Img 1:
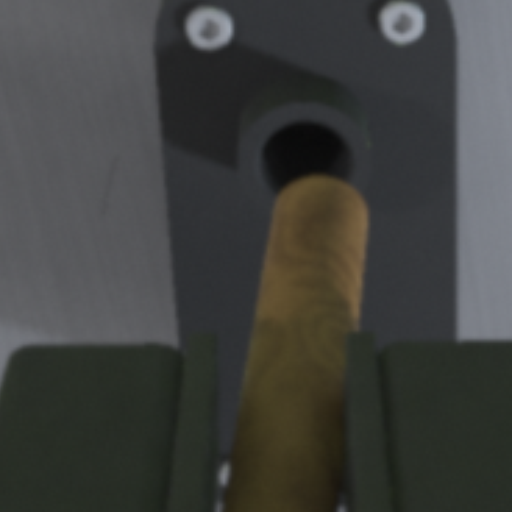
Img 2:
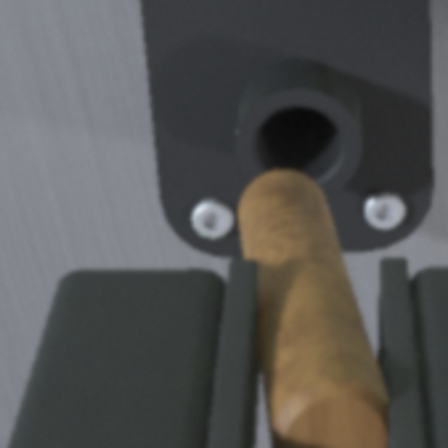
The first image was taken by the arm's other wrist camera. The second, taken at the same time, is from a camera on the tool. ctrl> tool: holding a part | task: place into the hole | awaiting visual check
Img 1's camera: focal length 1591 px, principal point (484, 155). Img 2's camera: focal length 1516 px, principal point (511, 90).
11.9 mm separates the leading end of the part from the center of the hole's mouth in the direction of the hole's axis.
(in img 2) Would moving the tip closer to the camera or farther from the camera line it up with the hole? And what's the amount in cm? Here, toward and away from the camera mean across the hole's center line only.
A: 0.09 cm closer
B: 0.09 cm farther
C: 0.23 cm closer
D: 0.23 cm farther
A
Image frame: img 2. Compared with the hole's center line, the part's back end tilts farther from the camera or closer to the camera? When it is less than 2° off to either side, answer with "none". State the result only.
Closer
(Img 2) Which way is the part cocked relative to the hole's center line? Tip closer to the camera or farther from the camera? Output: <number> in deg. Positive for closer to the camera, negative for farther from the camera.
-10
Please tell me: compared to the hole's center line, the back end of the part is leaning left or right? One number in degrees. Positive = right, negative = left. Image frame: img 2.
5
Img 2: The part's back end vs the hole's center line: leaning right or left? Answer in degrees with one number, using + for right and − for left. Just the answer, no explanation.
5
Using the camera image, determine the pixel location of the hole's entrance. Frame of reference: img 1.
(304, 164)
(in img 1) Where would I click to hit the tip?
(321, 210)
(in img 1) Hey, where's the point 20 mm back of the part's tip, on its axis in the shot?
(301, 358)
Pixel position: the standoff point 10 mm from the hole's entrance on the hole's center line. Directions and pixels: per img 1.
(305, 209)
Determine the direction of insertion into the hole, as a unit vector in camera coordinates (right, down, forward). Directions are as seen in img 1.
[-0.11, -0.40, 0.91]
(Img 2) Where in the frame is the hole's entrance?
(298, 146)
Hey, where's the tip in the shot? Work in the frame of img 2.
(282, 209)
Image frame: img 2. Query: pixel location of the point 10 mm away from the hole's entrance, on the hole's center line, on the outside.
(297, 192)
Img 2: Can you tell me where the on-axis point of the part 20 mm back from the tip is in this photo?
(299, 287)
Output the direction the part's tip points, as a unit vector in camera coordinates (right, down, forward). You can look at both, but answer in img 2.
[-0.21, -0.24, 0.95]
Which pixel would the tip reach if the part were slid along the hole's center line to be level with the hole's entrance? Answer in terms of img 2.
(285, 154)
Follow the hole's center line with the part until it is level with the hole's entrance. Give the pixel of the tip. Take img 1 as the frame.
(319, 156)
